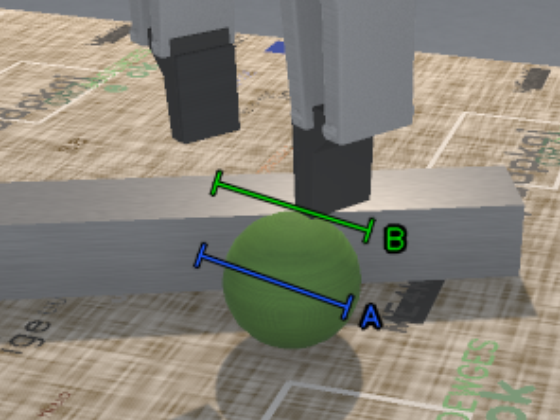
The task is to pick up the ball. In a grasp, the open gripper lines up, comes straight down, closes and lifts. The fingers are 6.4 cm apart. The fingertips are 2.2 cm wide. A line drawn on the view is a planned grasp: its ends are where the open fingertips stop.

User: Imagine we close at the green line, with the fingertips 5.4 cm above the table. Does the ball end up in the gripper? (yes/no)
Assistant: no
